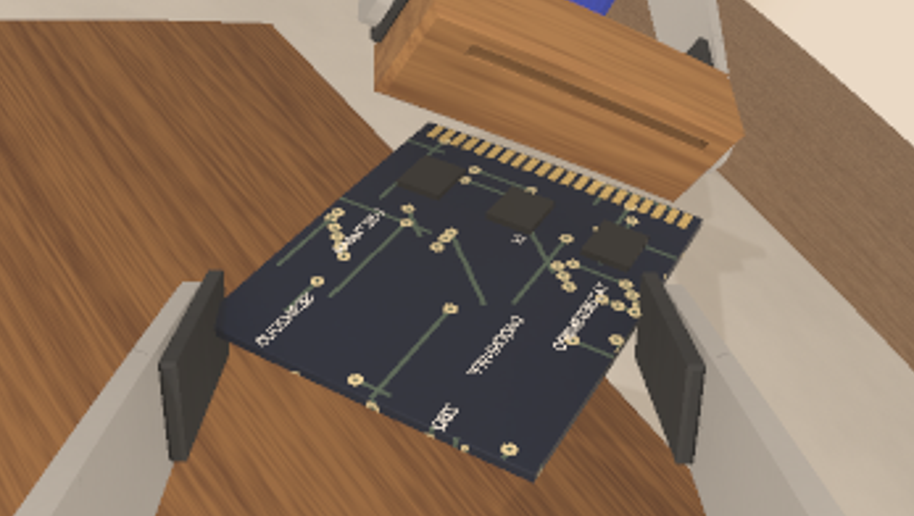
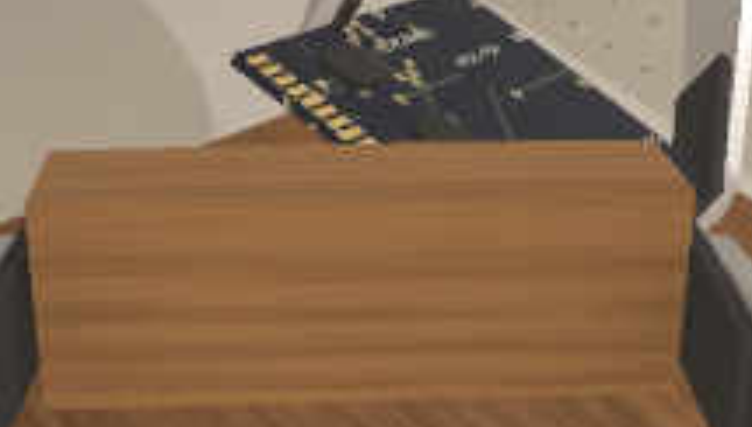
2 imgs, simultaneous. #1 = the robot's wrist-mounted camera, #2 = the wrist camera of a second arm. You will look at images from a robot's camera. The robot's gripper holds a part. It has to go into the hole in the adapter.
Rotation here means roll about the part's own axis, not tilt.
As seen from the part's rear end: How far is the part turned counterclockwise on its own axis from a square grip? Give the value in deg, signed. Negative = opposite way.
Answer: -3
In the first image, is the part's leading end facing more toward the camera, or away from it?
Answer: Away
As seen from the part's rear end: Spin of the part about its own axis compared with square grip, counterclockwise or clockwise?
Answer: Clockwise
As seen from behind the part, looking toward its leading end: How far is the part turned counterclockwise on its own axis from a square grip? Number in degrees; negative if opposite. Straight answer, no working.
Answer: -3
